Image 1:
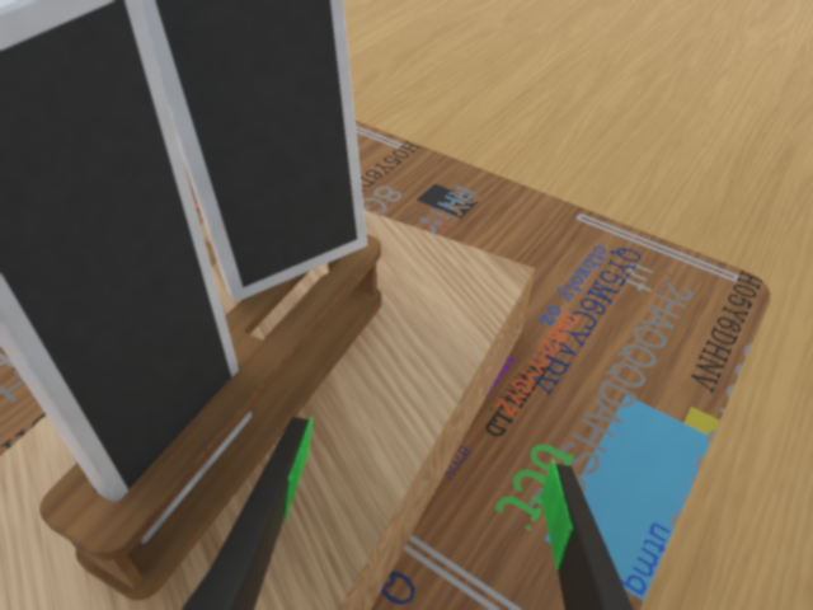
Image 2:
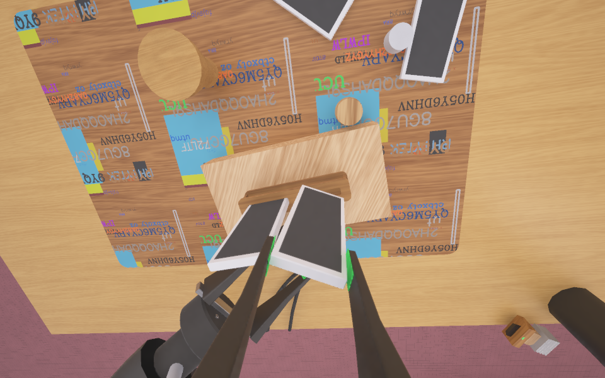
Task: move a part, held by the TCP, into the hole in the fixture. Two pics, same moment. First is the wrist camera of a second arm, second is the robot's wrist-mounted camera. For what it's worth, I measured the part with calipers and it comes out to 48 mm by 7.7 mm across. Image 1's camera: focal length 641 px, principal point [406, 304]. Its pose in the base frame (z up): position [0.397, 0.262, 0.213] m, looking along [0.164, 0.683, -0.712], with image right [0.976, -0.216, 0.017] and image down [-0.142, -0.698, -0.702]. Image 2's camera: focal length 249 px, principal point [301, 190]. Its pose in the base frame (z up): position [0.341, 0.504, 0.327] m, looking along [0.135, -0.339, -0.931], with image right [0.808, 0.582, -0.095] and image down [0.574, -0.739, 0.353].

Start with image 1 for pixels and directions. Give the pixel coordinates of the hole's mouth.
[299, 287]
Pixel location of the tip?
[299, 267]
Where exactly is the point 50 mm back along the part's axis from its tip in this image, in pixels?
[271, 132]
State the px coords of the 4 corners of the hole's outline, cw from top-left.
[328, 241], [349, 248], [265, 341], [242, 331]
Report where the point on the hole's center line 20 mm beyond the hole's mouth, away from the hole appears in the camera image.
[292, 239]
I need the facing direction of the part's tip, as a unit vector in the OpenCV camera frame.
[0.03, 0.68, 0.73]
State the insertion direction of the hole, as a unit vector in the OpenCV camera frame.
[-0.02, 0.70, 0.71]
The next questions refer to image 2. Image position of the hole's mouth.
[319, 195]
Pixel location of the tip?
[322, 194]
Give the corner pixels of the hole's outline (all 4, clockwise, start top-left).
[297, 195], [340, 187], [341, 194], [299, 202]
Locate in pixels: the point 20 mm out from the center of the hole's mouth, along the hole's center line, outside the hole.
[318, 202]
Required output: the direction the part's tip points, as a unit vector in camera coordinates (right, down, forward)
[0.14, -0.33, 0.93]
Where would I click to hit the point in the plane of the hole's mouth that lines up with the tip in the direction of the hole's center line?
[322, 192]
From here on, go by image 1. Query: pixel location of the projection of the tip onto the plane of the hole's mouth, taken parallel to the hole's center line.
[300, 278]
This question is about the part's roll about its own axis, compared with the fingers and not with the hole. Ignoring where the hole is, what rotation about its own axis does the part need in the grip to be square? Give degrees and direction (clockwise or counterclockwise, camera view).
6° counterclockwise
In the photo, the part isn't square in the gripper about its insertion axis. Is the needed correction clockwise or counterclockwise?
Counterclockwise
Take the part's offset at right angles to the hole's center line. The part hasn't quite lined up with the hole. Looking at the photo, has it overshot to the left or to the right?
It has overshot to the right.
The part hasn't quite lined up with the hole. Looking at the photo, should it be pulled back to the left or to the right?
It should be pulled back to the left.
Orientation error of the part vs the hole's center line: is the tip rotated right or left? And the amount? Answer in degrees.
right, 3°
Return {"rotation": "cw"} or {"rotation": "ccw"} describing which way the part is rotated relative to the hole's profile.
{"rotation": "cw"}
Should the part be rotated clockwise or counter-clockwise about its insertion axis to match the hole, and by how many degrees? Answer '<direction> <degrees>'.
counter-clockwise 30
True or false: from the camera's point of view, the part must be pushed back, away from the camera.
False
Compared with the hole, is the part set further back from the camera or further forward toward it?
Further back
